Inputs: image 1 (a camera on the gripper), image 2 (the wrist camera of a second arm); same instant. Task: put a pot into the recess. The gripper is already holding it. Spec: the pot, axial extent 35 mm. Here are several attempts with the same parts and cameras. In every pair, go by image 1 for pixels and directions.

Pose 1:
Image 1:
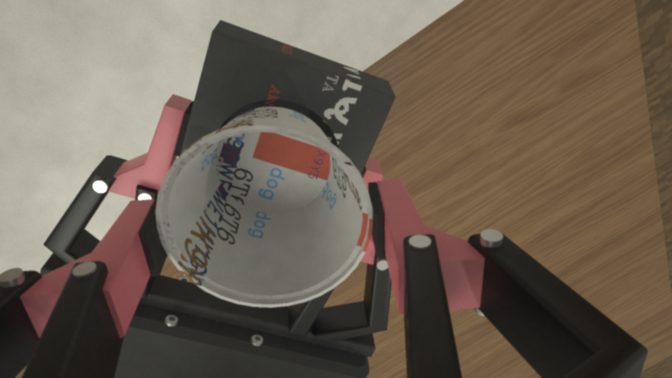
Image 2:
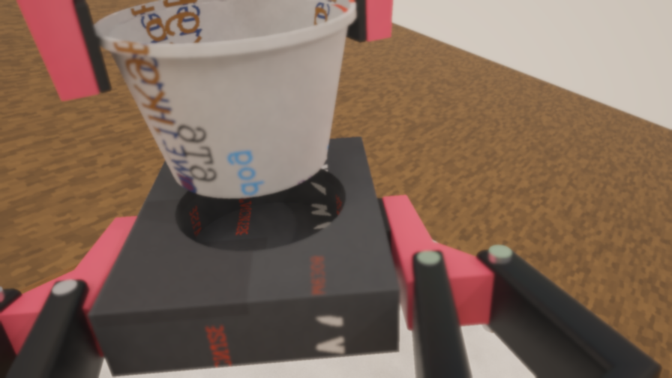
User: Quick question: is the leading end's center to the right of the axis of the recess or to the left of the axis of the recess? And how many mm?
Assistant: left, 0.9 mm
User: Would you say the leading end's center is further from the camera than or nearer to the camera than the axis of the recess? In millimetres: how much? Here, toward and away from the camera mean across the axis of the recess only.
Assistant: nearer, 3.7 mm
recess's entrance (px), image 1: (276, 160)
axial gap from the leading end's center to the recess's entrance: 10.1 mm

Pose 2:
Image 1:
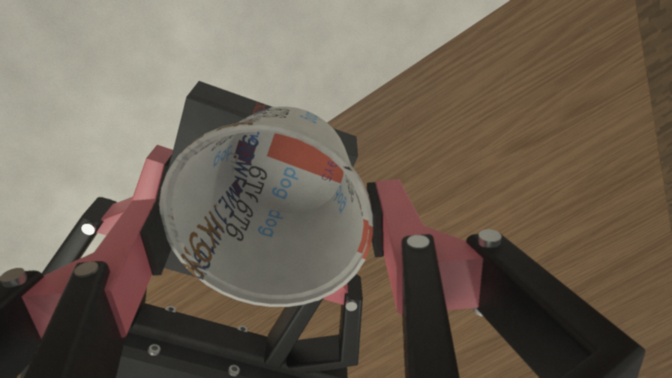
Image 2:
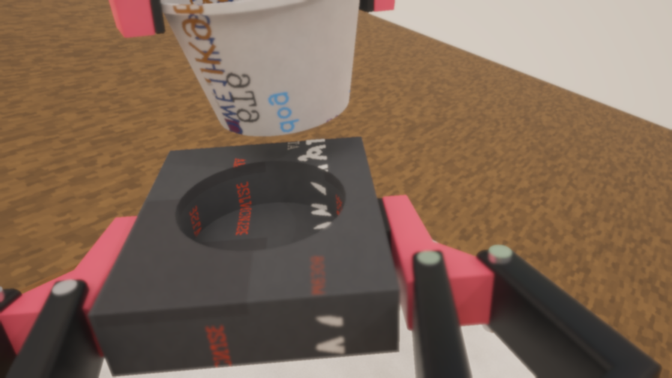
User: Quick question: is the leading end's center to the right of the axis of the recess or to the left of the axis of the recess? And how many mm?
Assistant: right, 8.9 mm
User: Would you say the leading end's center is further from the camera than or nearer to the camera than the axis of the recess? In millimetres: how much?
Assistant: nearer, 28.9 mm
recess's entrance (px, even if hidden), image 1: (248, 210)
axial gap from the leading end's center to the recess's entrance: 13.2 mm

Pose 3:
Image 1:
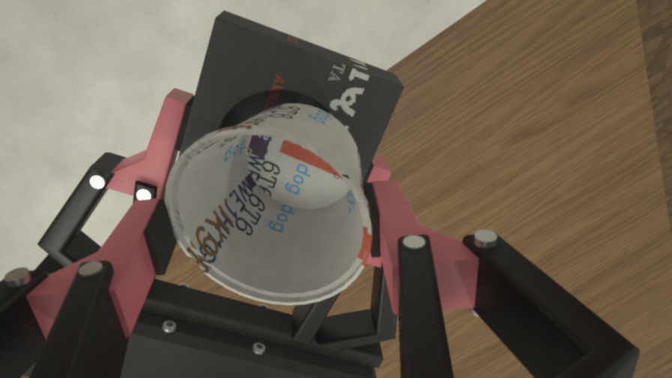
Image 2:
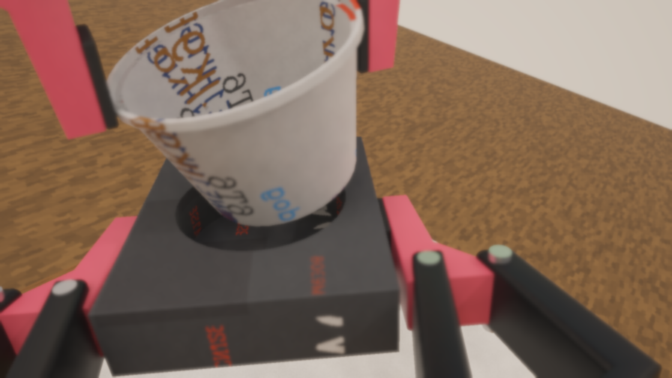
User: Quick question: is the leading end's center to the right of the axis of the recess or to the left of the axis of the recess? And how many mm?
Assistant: right, 6.4 mm
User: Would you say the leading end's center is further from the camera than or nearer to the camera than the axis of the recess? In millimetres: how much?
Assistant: nearer, 1.4 mm
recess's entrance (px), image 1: (280, 154)
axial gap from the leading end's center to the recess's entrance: 6.3 mm

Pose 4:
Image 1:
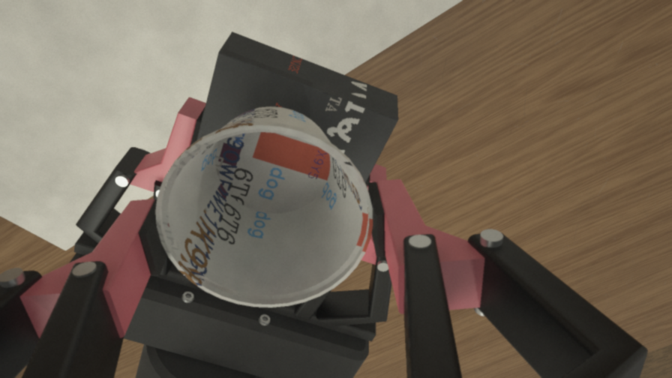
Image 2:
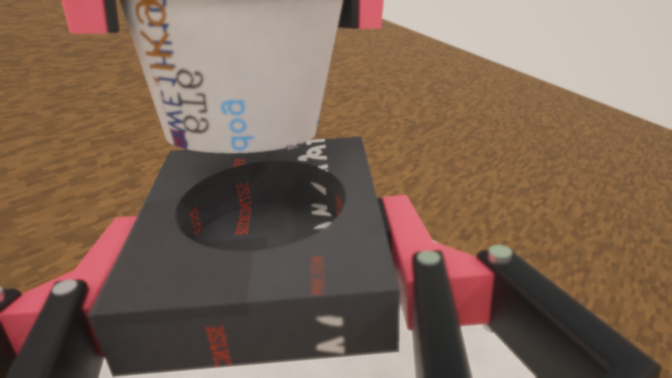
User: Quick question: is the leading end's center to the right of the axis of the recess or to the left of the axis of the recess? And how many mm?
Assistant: left, 3.2 mm
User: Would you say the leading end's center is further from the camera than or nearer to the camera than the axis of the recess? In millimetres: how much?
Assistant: nearer, 11.6 mm
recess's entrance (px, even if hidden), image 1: (281, 169)
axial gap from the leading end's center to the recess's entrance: 13.7 mm

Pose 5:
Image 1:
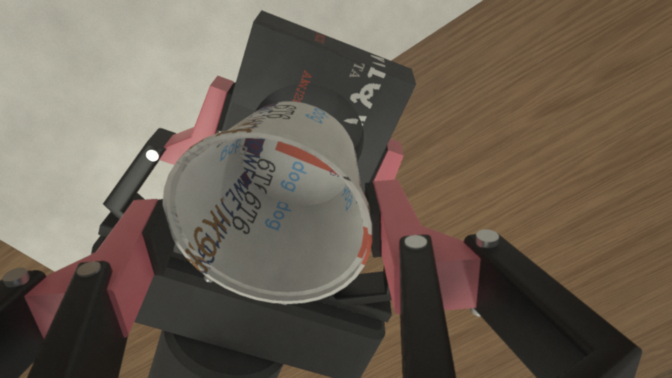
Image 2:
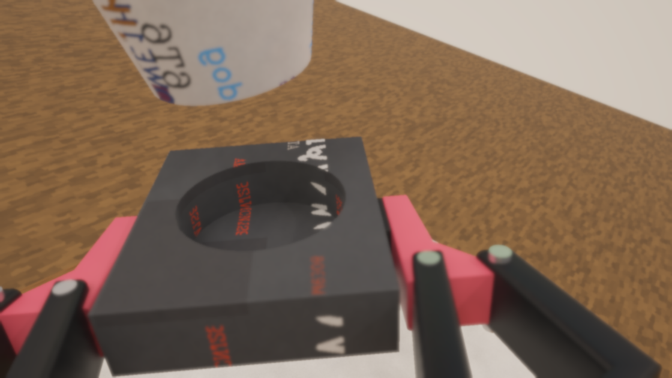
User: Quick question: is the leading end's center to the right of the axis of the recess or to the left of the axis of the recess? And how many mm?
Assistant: left, 2.2 mm
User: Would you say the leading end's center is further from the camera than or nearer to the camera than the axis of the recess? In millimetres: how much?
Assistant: nearer, 8.5 mm
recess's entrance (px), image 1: (306, 138)
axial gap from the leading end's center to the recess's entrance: 32.0 mm

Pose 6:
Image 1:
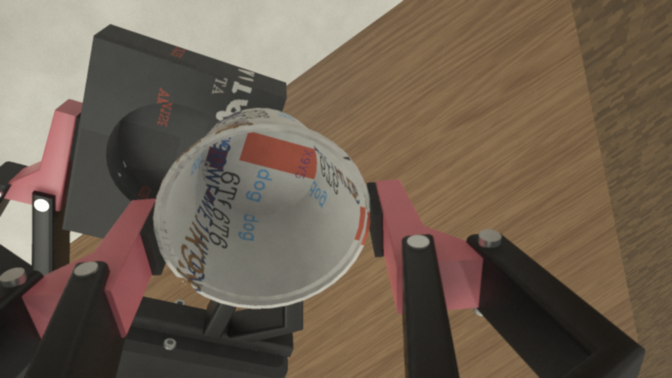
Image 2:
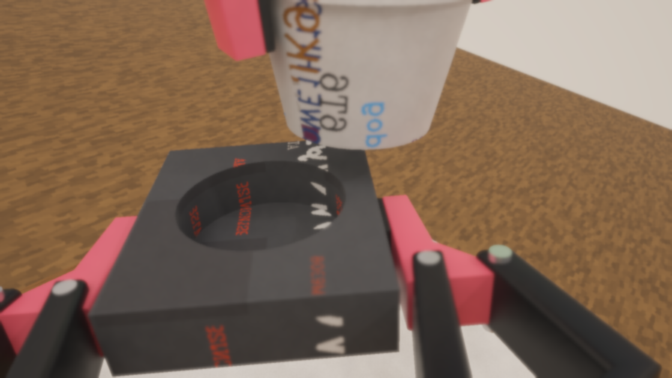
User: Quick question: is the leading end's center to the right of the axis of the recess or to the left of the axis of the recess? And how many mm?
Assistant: right, 26.9 mm
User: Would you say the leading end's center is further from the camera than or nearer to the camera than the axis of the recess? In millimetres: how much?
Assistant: nearer, 13.7 mm
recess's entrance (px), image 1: (173, 163)
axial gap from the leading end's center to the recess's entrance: 13.3 mm
